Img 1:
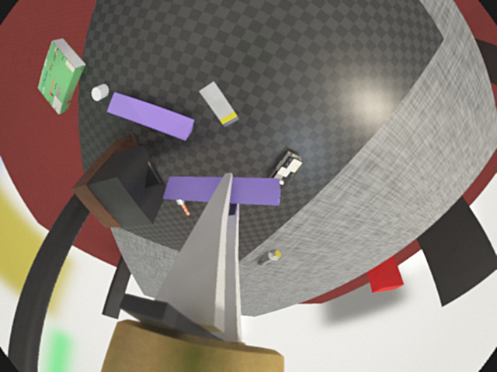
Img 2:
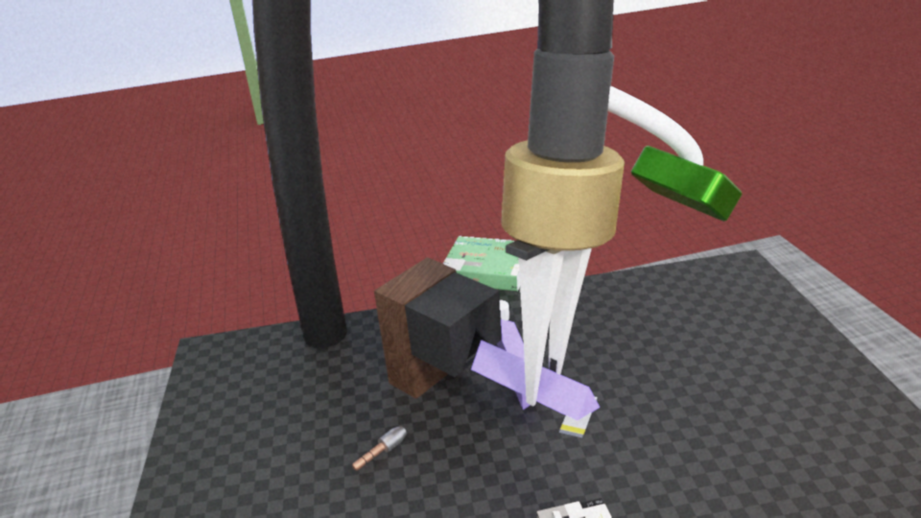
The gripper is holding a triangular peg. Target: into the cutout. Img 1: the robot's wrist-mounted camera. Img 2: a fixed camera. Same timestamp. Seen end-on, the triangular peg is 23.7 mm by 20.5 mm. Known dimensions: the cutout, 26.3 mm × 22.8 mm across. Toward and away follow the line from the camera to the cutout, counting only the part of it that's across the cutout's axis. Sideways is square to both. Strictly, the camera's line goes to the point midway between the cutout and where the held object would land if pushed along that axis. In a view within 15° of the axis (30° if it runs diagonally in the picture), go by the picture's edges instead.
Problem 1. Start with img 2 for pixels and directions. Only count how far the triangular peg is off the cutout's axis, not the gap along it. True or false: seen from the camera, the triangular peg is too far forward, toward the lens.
True

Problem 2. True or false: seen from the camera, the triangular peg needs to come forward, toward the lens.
False

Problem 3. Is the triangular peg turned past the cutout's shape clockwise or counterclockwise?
clockwise

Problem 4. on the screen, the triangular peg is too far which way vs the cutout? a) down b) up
a

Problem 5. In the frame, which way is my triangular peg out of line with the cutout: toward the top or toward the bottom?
bottom

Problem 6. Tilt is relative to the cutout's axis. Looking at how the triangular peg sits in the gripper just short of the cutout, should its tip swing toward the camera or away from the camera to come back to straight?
Its tip should swing 9° toward the camera.

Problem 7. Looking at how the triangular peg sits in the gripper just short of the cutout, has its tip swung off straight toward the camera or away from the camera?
Its tip has swung 9° away from the camera.
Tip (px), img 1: (169, 190)
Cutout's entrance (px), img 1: (151, 177)
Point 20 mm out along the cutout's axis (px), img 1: (167, 174)
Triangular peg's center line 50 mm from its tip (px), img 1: (216, 192)
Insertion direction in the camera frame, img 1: [-0.98, 0.12, 0.15]
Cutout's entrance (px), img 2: (477, 344)
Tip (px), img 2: (482, 356)
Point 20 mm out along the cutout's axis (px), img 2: (496, 354)
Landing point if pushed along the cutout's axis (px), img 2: (465, 347)
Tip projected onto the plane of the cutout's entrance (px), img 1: (155, 192)
